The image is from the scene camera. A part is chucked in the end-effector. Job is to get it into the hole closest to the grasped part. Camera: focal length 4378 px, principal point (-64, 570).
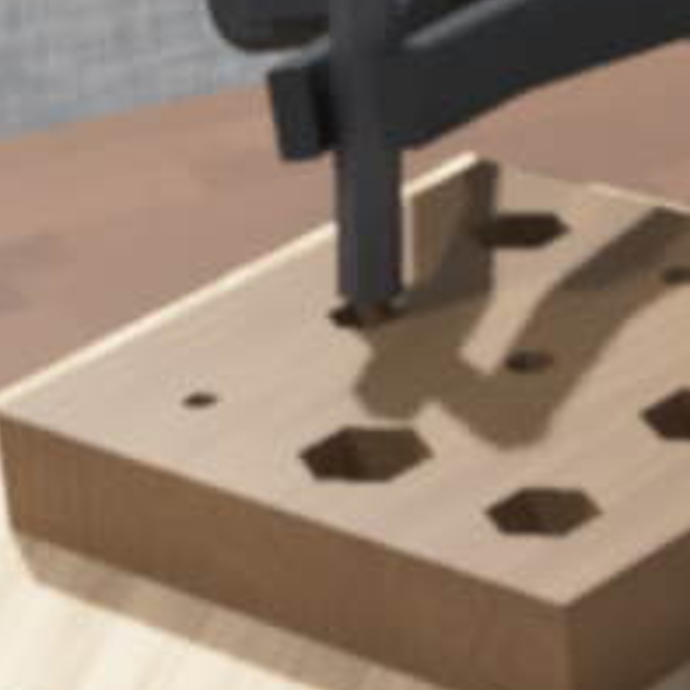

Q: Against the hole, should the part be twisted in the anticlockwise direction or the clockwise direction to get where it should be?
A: clockwise
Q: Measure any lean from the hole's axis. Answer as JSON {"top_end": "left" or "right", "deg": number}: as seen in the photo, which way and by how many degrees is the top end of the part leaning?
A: {"top_end": "right", "deg": 4}
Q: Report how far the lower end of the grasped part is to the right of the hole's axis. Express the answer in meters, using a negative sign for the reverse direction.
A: 0.0008
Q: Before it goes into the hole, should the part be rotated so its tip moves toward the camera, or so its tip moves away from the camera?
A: It should be rotated so its tip moves away from the camera.
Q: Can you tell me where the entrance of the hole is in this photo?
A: (365, 313)
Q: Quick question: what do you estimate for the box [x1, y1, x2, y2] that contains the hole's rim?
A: [327, 299, 402, 328]
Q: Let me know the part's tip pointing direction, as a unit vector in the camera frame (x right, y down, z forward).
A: [0.06, 0.93, 0.37]
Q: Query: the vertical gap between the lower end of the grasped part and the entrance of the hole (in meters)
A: 0.0021 m
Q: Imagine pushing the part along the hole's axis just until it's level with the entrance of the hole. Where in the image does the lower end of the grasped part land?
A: (373, 313)
